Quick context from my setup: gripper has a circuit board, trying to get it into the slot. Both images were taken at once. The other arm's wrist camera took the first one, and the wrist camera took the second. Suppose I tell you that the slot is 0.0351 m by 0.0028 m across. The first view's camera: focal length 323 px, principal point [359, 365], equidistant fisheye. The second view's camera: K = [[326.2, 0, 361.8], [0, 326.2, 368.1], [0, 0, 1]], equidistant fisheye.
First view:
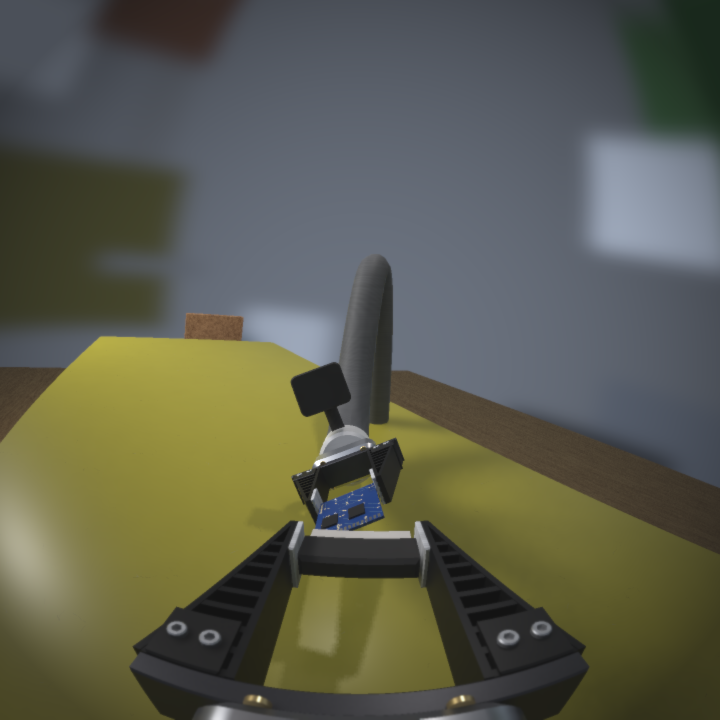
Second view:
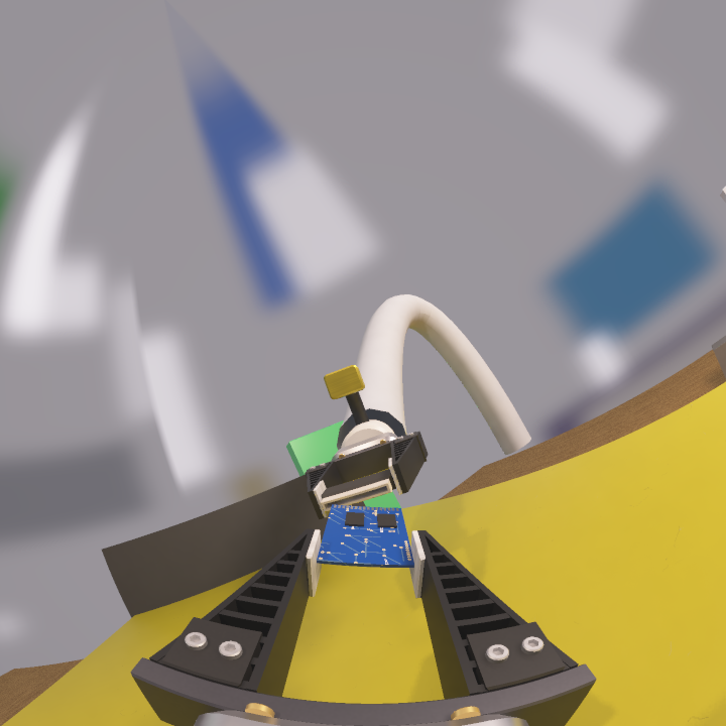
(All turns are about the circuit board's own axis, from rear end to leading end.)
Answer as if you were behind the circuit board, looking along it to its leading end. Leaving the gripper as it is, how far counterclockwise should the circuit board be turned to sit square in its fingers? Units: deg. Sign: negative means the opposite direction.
3
